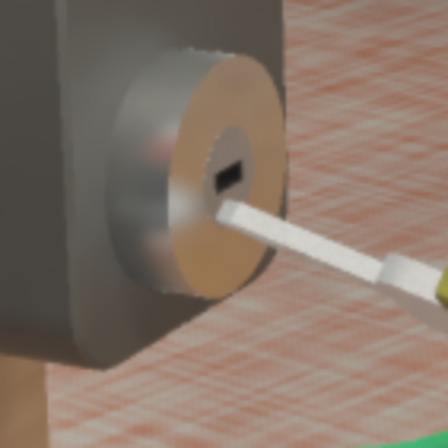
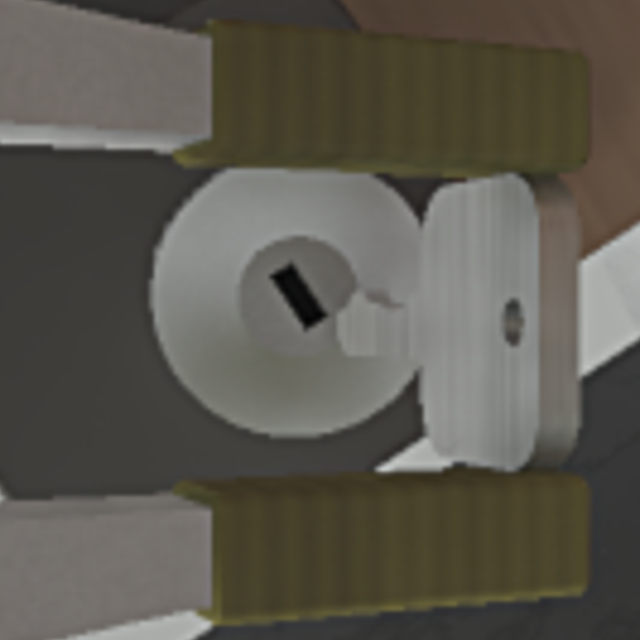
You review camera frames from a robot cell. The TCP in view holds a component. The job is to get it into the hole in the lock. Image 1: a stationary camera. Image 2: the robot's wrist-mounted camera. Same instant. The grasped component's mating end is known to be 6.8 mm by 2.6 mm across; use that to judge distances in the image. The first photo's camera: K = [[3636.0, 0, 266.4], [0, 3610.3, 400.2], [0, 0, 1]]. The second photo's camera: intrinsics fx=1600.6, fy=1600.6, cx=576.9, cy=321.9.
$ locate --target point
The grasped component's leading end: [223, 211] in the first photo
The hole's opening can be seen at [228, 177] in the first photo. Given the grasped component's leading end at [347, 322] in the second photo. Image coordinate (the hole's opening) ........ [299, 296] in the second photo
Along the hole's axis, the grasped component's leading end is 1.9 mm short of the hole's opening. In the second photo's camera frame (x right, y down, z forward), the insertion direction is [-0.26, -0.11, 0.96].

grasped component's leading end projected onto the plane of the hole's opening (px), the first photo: [210, 209]
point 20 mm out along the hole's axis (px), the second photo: [318, 316]
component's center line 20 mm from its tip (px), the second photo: [419, 322]
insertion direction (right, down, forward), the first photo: [-0.88, -0.15, 0.45]
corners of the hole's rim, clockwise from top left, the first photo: [214, 173], [241, 158], [242, 180], [215, 196]
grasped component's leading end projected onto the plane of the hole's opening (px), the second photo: [345, 320]

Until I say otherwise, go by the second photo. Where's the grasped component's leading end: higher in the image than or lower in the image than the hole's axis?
lower

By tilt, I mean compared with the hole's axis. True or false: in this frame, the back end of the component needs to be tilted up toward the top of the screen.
False
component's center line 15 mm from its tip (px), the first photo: [327, 255]

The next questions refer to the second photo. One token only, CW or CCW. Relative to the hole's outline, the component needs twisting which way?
CCW

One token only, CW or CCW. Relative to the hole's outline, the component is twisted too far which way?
CW

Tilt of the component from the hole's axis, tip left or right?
left

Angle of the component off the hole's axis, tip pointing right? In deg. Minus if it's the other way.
-12.9
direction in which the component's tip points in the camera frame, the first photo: [-0.85, -0.38, 0.38]

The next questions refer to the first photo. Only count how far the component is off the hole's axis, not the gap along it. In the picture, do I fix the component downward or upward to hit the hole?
Fix it upward in the picture.

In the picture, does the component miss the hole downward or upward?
It misses downward in the picture.
